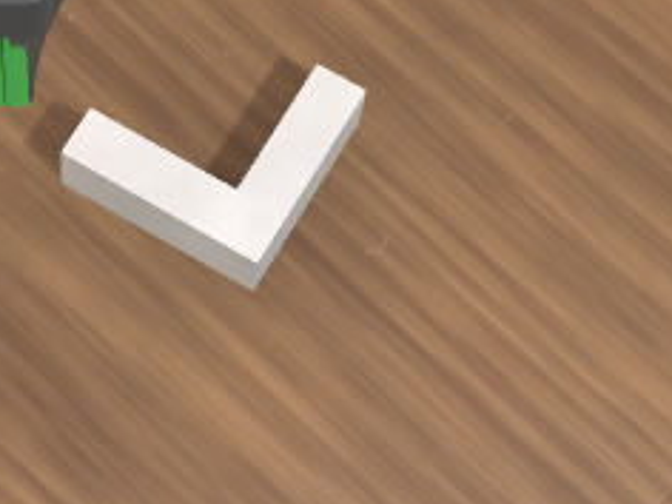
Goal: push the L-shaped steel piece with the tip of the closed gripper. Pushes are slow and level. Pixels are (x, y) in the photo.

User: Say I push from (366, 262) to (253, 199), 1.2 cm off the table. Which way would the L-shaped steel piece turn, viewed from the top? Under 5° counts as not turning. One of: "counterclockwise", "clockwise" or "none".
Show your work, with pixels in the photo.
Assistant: In the photo, it goes mostly left.
The center of mass is at (224, 181).
The push's line passes through the center of mass.
Pushing left, through the center of mass, slides it with almost no turn.
Answer: none
